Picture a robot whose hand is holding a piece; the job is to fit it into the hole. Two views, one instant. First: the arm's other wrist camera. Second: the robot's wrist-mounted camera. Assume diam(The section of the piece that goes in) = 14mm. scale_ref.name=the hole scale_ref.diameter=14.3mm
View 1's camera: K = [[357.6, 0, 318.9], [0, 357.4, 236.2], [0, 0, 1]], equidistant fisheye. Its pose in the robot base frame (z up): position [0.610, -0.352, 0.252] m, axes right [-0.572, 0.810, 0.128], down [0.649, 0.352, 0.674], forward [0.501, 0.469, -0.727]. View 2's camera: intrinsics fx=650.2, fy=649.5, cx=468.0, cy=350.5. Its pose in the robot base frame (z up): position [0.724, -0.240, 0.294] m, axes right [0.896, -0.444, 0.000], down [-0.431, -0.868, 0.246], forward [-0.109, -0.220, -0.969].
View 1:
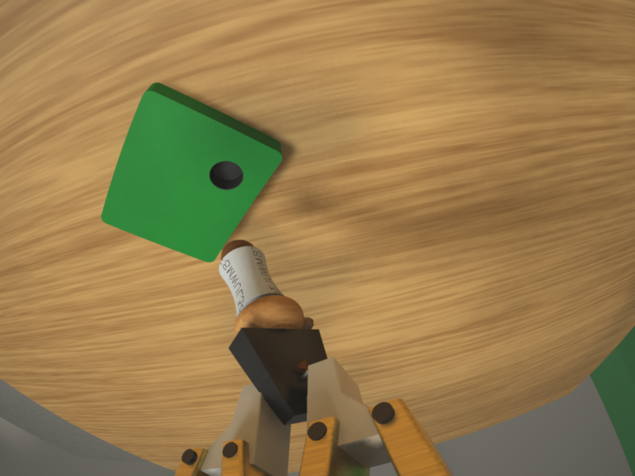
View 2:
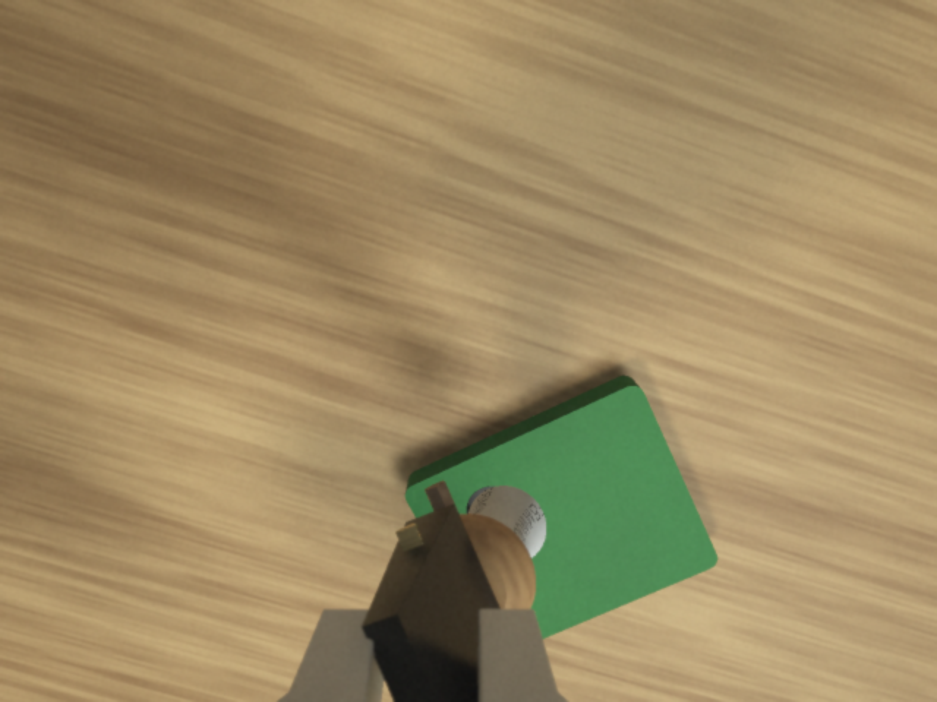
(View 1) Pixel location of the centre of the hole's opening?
[226, 175]

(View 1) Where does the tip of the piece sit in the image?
[236, 251]

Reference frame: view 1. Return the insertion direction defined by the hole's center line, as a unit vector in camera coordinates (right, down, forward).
[-0.13, -0.67, 0.73]

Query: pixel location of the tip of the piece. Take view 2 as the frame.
[513, 514]

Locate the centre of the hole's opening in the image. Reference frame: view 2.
[491, 509]

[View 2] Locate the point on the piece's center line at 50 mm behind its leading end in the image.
[450, 611]

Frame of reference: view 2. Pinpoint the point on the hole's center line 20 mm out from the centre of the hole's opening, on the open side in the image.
[494, 546]

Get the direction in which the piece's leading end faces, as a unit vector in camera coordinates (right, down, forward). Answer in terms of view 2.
[0.27, -0.08, 0.96]

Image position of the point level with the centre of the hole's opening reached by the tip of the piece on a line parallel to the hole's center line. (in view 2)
[506, 460]

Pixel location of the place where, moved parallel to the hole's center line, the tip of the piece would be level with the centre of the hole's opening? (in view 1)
[239, 203]

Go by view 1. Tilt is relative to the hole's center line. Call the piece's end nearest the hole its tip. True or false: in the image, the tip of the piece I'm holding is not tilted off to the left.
False

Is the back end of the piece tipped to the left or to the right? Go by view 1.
right

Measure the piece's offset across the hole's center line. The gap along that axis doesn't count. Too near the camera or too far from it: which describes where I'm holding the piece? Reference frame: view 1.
Too far from it.

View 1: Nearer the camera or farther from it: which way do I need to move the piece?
Nearer the camera.

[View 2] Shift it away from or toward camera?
Away

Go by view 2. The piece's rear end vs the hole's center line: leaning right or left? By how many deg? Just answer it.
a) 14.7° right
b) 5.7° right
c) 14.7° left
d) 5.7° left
c

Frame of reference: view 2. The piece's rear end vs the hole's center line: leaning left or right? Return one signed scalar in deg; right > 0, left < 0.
-14.7

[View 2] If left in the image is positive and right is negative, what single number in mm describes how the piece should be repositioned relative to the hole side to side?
+5.5 mm

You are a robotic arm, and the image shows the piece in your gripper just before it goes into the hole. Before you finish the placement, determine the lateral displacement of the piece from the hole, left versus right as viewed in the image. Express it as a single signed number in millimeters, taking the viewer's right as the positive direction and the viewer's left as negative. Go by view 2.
+5.5 mm

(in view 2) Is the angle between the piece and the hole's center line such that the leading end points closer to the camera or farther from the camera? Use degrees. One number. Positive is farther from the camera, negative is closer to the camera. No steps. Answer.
+11.2
